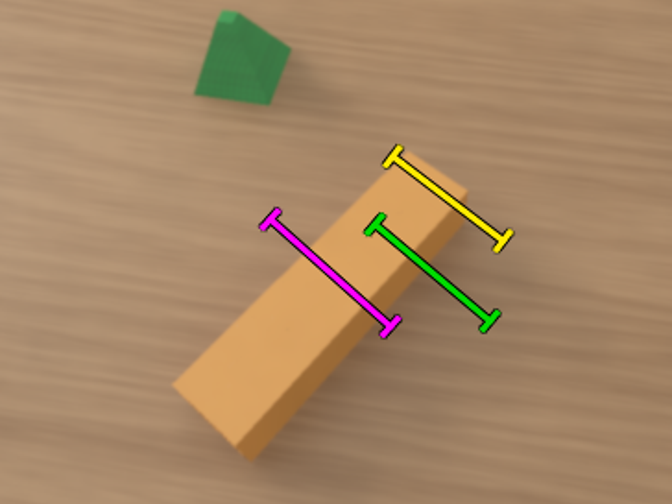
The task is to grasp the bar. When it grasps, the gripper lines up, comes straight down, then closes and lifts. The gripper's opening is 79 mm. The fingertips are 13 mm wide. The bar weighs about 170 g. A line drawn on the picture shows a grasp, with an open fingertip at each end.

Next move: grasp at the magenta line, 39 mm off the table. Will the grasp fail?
Yes
